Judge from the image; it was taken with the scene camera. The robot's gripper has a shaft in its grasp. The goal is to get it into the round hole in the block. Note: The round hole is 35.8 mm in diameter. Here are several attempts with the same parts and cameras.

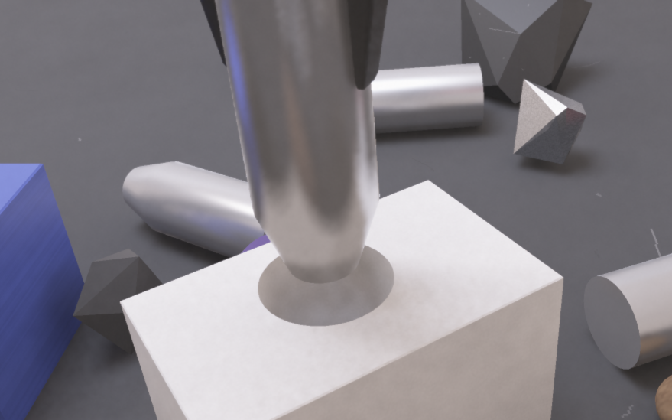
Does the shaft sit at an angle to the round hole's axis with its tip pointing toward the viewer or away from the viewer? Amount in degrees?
0 deg
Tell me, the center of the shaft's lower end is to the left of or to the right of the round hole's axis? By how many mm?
0.0 mm
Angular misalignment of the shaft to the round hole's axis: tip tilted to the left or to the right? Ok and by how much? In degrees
0 deg

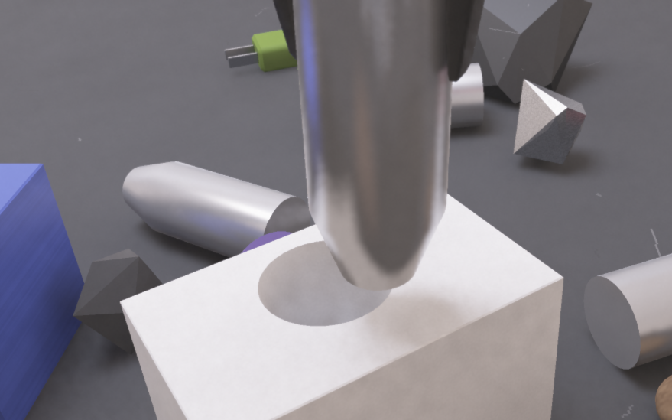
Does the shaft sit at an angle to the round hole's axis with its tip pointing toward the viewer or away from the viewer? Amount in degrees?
Away, 2 deg
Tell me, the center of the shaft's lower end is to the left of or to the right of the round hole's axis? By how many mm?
Right, 13.3 mm
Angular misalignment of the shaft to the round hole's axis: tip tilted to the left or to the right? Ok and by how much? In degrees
Left, 3 deg

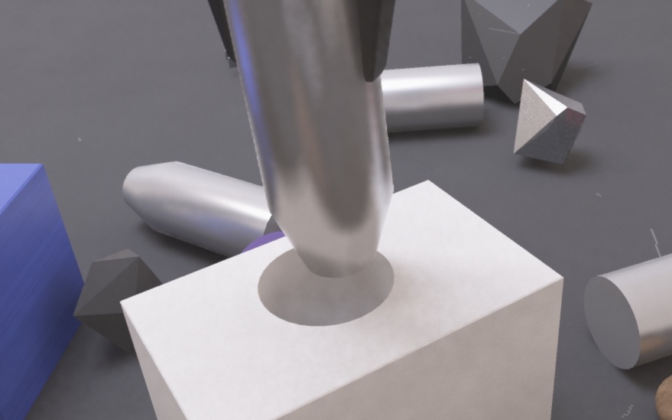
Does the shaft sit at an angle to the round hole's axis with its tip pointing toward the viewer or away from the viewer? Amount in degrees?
Toward, 2 deg
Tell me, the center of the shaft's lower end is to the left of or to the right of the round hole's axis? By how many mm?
Right, 4.4 mm
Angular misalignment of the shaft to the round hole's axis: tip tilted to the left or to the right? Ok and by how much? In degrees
Right, 3 deg

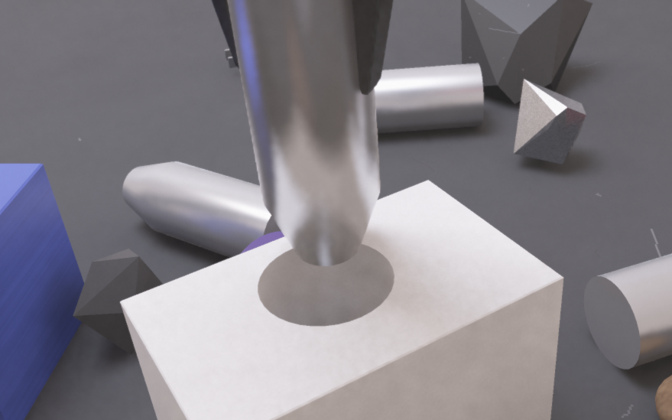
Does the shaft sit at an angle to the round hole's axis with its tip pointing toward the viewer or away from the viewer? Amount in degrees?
Away, 4 deg
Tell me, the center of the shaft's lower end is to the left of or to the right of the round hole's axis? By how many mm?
Right, 1.6 mm
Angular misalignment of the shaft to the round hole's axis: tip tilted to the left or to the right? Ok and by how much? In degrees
0 deg

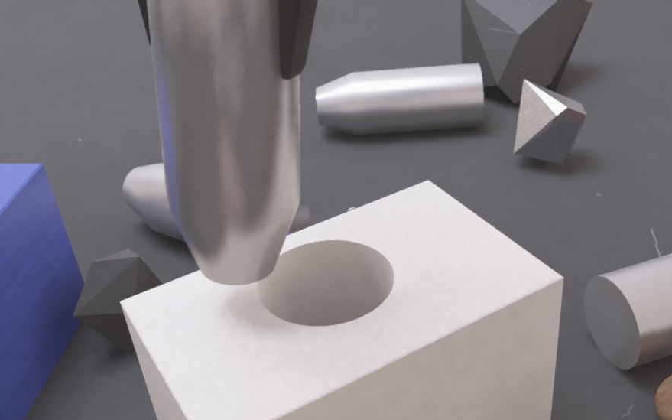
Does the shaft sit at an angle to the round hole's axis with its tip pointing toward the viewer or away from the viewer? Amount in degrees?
Toward, 4 deg
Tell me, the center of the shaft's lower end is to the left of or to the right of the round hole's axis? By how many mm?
Left, 21.3 mm
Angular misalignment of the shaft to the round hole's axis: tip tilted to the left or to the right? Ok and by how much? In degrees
Left, 7 deg

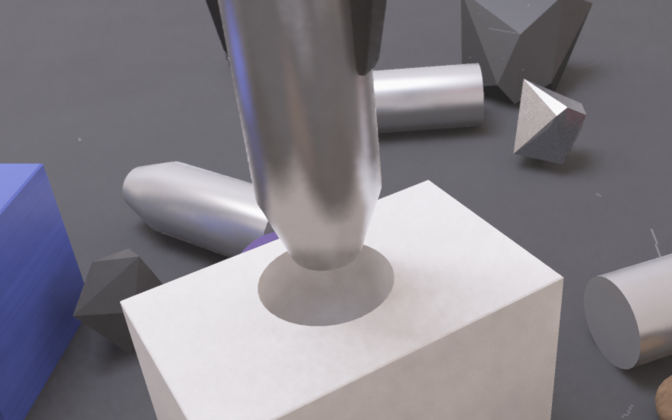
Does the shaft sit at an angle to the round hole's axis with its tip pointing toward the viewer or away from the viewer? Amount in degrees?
0 deg
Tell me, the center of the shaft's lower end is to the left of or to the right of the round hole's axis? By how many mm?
Right, 1.1 mm
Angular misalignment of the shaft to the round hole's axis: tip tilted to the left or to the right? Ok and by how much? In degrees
Right, 1 deg

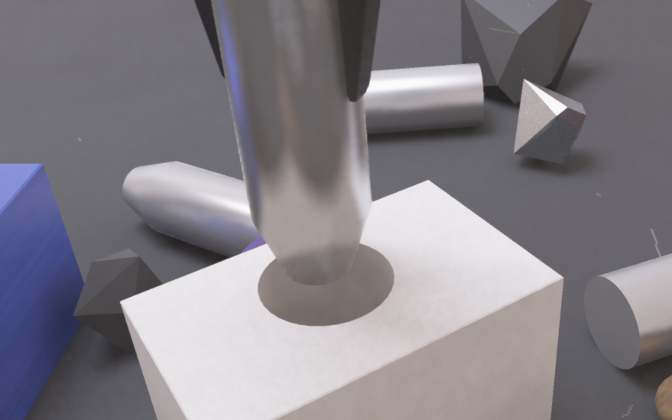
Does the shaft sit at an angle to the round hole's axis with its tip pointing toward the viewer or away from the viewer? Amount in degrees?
0 deg
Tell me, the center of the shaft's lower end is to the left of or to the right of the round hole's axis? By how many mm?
Left, 1.4 mm
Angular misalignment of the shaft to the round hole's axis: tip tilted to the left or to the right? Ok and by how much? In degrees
0 deg
